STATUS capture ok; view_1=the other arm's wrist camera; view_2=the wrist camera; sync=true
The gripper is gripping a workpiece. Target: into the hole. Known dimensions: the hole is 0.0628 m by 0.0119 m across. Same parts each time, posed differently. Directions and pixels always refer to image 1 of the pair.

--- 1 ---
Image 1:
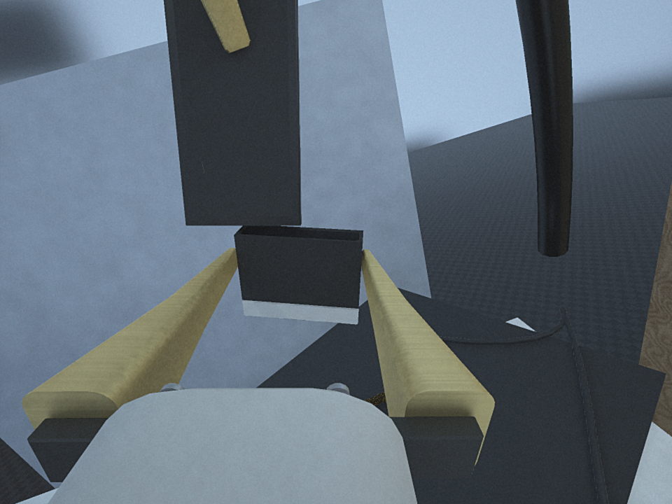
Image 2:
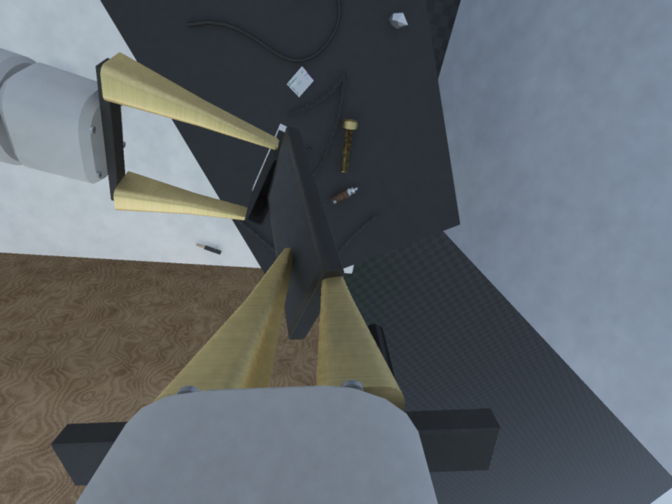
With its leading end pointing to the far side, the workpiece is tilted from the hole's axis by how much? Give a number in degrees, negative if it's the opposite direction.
-13
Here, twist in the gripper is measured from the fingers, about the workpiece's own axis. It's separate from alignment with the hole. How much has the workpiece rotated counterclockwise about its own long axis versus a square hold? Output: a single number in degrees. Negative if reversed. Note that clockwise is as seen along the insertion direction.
-22
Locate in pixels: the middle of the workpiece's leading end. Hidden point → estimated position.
(245, 224)
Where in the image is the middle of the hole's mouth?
(300, 232)
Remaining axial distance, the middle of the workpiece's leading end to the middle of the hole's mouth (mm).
2.8 mm

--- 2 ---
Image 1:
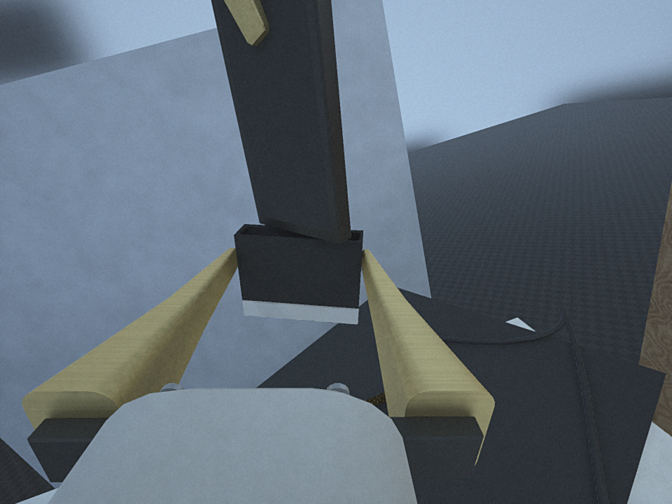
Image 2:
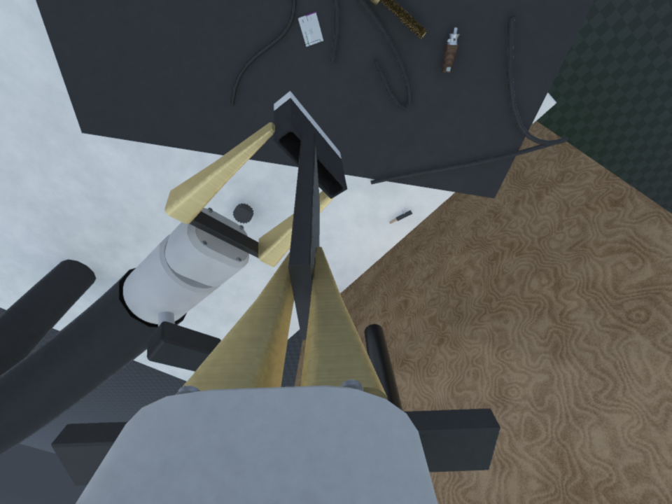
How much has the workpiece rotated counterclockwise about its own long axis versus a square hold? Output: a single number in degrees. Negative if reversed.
0
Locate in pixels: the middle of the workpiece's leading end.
(301, 229)
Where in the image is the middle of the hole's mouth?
(300, 232)
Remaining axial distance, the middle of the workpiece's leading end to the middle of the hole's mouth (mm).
3.1 mm

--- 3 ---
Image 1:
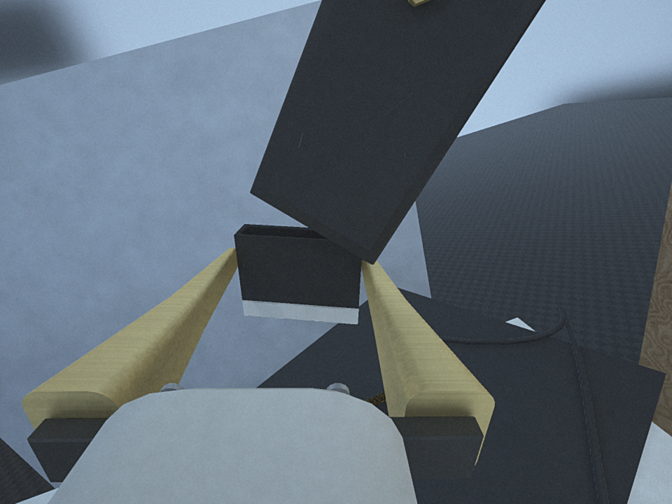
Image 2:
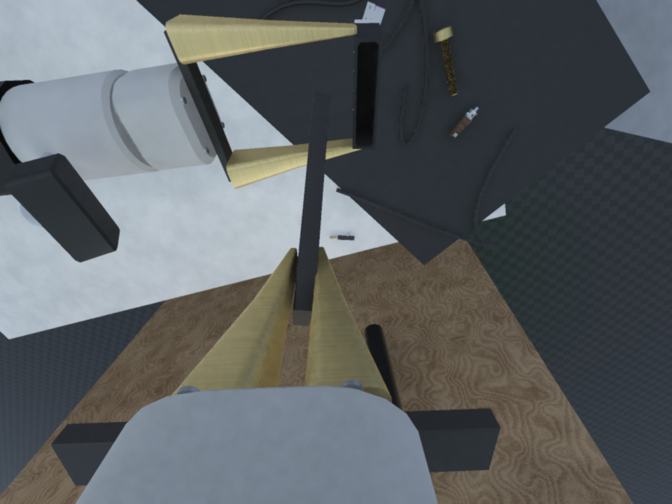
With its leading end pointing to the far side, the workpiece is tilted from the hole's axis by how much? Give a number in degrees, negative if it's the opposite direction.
6
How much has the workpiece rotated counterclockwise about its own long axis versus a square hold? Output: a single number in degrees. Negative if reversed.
-8
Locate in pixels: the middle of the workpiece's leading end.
(313, 225)
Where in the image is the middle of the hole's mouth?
(300, 232)
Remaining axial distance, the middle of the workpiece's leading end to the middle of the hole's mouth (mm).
16.1 mm

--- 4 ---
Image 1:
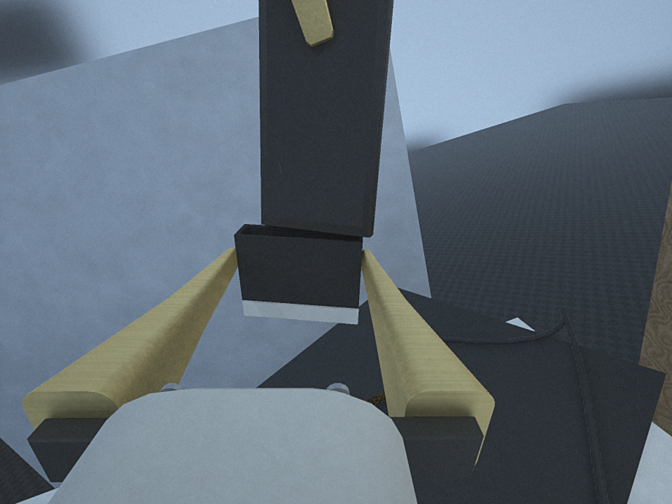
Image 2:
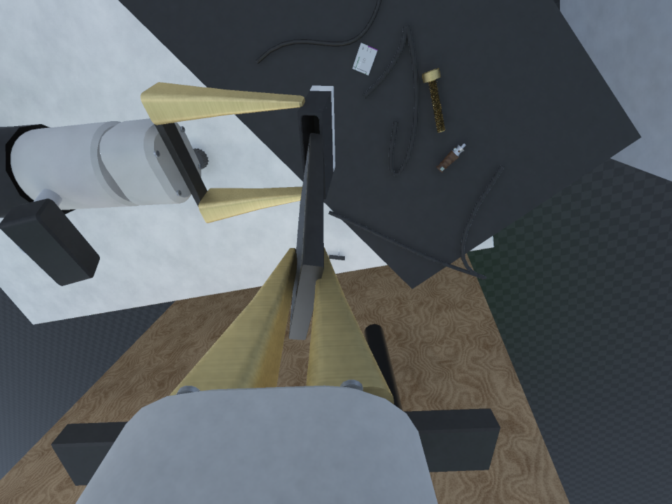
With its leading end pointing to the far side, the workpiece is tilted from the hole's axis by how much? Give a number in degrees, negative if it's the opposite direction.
-9
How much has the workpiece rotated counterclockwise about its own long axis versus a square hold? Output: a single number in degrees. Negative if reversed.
-12
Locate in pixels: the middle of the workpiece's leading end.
(315, 229)
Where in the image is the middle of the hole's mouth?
(300, 232)
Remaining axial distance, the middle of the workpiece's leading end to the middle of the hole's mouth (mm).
3.1 mm
